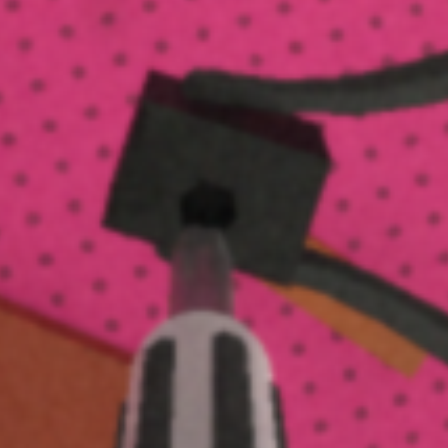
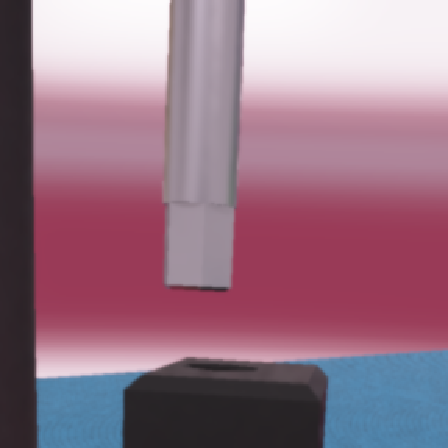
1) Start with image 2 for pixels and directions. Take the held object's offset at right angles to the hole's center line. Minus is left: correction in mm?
3.3 mm

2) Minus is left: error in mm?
-3.3 mm
